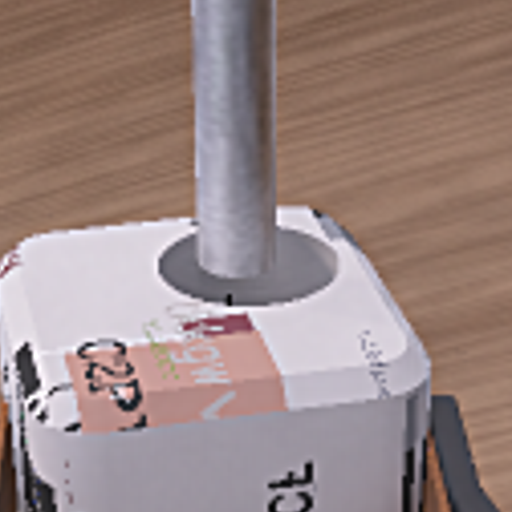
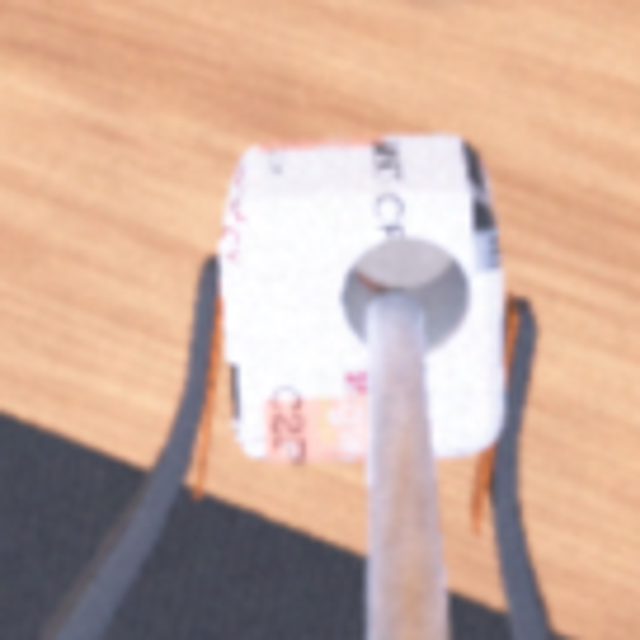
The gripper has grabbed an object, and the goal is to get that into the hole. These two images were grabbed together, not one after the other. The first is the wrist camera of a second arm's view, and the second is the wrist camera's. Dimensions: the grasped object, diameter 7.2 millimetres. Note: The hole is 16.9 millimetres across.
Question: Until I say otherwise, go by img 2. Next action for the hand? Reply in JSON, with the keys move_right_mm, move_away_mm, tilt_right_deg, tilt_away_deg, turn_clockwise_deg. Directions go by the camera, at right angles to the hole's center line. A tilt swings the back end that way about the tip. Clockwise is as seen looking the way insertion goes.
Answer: {"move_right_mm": 1.6, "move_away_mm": -2.0, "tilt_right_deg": 0, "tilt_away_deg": 0, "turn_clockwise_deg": 0}
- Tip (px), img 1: (237, 259)
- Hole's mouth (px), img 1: (249, 263)
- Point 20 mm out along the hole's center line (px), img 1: (246, 63)
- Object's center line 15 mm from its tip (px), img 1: (235, 108)
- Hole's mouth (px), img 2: (406, 298)
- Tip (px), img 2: (394, 318)
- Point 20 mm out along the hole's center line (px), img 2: (409, 351)
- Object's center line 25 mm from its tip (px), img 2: (398, 388)
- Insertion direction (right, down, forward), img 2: [-0.01, -0.48, 0.88]
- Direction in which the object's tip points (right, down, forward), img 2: [-0.01, -0.48, 0.88]
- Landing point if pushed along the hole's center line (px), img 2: (394, 314)
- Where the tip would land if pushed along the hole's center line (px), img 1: (237, 275)
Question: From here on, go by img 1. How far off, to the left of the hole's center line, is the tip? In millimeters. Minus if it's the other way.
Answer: +1.0
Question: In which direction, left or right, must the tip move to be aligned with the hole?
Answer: Right
